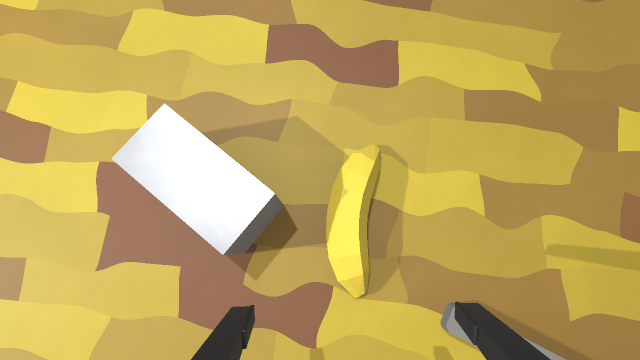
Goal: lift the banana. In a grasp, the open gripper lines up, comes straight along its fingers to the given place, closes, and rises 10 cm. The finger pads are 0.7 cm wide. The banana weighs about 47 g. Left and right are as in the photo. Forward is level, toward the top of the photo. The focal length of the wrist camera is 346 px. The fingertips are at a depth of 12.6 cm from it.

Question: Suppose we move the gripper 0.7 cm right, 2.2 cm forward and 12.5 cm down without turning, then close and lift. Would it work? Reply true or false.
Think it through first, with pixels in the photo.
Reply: Open fingertips: [295, 250] and [394, 248]
Their height above the table: 0.8 cm
Way in: clear.
The fingers overlap it by 1.8 cm from their tips.
Width at the pads: 2.8 cm
Once gripped, the pads press on it head-on.
Weight: about 47 g
Center of mass: [352, 215]
The pads can hold that.
Answer: true

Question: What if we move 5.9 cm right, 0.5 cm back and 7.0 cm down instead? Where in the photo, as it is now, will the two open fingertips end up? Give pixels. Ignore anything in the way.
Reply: [382, 299] and [511, 297]

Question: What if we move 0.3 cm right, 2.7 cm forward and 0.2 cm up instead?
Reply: [263, 237] and [457, 234]

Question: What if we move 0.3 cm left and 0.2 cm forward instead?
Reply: [246, 306] and [445, 303]

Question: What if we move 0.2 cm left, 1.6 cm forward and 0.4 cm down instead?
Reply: [253, 268] and [443, 265]

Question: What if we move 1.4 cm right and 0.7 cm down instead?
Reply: [293, 309] and [482, 306]

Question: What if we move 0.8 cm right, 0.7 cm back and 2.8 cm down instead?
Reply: [284, 317] and [449, 314]

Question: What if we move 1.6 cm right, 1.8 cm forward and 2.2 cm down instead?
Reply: [302, 259] and [468, 257]
